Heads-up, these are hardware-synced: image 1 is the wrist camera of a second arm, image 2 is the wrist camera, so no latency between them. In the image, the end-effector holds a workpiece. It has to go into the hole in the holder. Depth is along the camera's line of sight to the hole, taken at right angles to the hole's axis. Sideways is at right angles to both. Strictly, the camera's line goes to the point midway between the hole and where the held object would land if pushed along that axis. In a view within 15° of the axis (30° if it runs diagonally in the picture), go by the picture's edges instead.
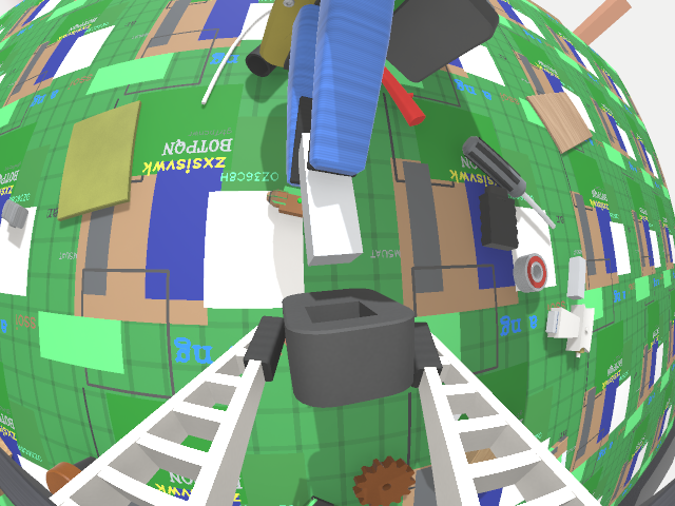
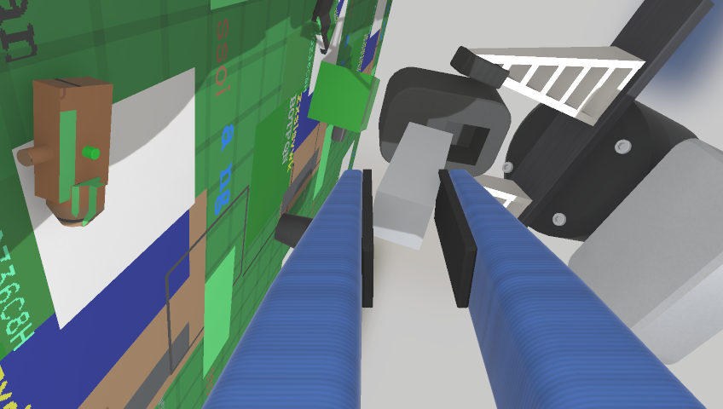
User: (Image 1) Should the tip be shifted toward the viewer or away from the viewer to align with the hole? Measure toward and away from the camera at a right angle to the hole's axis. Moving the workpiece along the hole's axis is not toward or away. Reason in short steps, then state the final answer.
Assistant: Image 1: tip at [333, 259], hole at [338, 310]
Image 2: tip at [425, 147], hole at [461, 144]
Let g be the gap along the axis, d the offset away from image 1's camera, and s the offset to the right in image 1
s ≈ -0.3 mm
In image 1 it looks 13.3 mm out along the axis: 0.96 g + 0.26 d = 13.3
In image 2 it looks -2.7 mm out along the axis: 0.54 g - 0.62 d - 0.58 s = -2.7
Solving: g = 10.2 mm, d = 13.5 mm
Answer: toward

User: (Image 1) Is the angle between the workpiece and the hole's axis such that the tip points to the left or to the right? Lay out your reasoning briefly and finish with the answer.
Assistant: Tip at [333, 259]
20 mm back along its center line: [325, 190]
If it were straight, that would be at [329, 183]
The difference has a component of 4.6 px to the left
At about 3.7 px/mm, that's 4.6 / 3.7 = 1.2 mm
Its back end leans asin(1.2 / 20) = 3° that way, so its tip points to the right
Answer: right

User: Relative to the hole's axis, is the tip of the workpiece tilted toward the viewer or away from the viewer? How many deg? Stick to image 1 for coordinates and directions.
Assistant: toward, 16°

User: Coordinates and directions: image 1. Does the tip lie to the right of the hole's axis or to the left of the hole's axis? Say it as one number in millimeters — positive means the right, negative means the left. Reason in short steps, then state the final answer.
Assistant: Tip at [333, 259], hole at [338, 310]
Gap along the axis ≈ 10.0 mm
Pushed straight in, it lands at [336, 297]
Its miss has a component of 1.4 px to the left
Scale that way ≈ 4.16 px/mm
Offset = 1.4 / 4.16 = 0.3 mm
Answer: -0.3

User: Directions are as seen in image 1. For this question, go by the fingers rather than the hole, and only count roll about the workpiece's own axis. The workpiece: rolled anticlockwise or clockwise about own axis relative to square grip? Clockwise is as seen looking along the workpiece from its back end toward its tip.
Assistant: clockwise
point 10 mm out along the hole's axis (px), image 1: [335, 265]
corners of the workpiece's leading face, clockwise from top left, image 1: [314, 256], [363, 252], [350, 262], [307, 266]
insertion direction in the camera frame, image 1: [0.06, 1.00, 0.06]
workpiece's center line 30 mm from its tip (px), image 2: [403, 207]
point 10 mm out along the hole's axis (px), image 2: [468, 161]
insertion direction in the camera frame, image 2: [0.00, -0.61, 0.79]
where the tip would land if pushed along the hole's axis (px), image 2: [421, 129]
